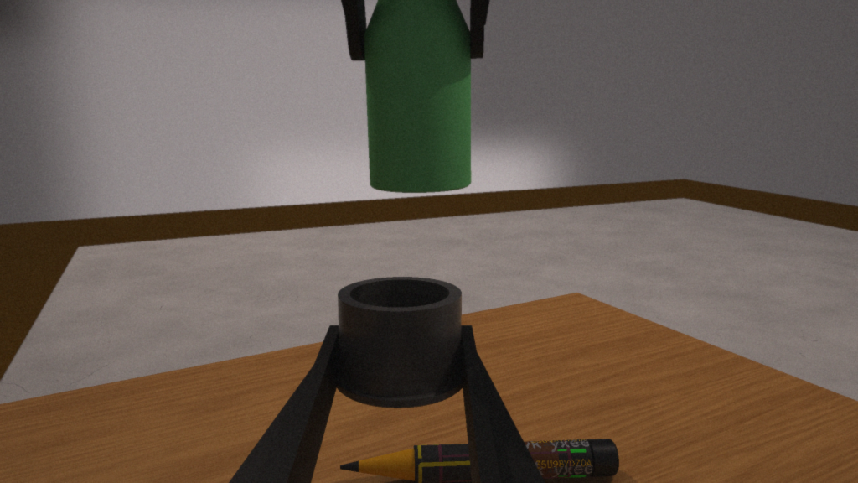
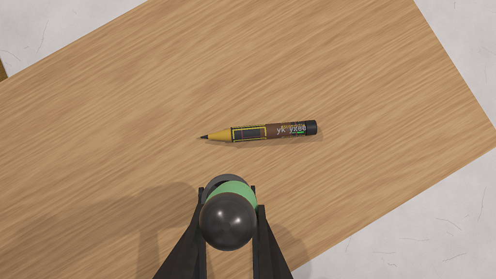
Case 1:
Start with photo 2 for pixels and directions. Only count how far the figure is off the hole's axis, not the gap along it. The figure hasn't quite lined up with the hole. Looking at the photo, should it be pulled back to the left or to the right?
It should be pulled back to the left.

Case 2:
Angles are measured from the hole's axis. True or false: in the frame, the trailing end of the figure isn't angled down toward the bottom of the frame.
False

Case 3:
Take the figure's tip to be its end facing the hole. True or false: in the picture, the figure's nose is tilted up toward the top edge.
True
